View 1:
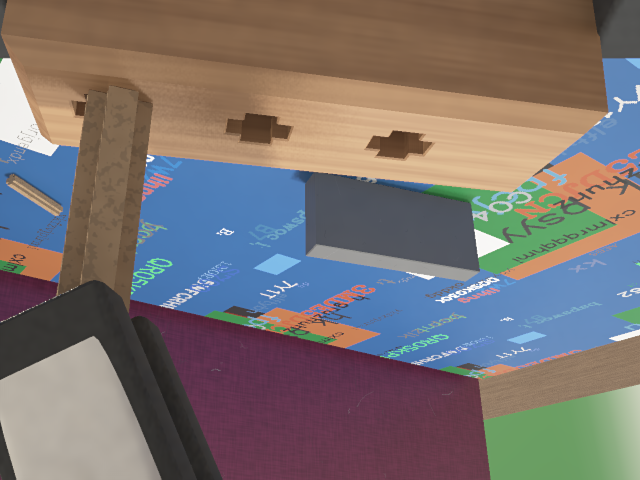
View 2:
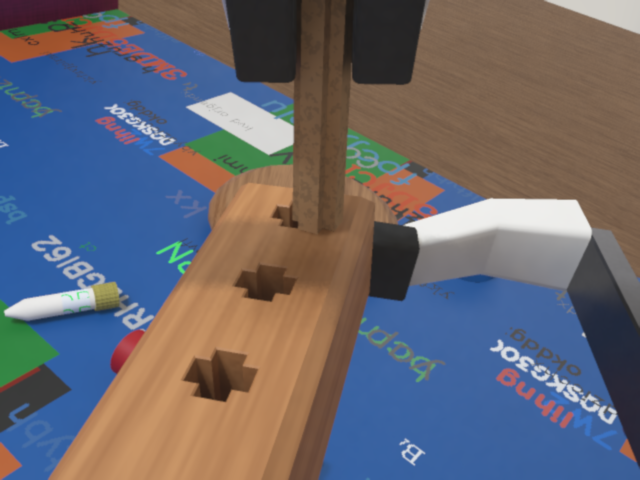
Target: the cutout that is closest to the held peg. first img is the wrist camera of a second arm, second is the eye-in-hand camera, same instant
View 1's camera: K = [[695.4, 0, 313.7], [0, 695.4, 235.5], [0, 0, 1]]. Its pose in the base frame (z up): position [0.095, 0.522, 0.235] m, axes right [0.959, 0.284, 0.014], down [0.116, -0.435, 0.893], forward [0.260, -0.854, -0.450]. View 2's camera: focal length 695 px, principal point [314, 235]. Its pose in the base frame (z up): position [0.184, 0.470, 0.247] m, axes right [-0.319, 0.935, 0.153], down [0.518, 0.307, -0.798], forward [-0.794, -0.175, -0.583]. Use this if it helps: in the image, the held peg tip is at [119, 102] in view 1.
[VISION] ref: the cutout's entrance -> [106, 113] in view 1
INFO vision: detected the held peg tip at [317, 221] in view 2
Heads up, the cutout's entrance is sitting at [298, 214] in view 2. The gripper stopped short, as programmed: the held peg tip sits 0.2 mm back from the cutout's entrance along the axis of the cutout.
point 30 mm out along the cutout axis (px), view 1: [74, 350]
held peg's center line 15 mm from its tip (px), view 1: [104, 217]
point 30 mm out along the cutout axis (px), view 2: [297, 36]
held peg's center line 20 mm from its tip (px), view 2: [321, 107]
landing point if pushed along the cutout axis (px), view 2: [317, 222]
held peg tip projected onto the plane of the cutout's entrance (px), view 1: [119, 100]
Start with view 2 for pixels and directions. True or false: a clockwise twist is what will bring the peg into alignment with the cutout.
False
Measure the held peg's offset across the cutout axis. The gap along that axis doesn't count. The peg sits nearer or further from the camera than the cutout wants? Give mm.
Nearer, 2.7 mm.
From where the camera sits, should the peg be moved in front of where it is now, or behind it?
behind
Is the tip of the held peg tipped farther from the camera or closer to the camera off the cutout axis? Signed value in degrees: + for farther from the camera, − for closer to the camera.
0
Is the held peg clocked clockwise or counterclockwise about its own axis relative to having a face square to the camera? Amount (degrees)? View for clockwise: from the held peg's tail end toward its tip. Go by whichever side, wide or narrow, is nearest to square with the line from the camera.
24° clockwise
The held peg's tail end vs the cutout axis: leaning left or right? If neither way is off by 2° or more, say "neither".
neither
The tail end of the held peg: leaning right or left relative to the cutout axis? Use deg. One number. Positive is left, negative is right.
-1
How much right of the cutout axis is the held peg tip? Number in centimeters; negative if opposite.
0.32
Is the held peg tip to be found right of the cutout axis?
yes
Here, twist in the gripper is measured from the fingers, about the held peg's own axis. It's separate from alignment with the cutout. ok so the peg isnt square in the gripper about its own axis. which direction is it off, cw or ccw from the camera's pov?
cw
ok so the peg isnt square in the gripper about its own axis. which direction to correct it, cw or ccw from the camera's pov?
ccw
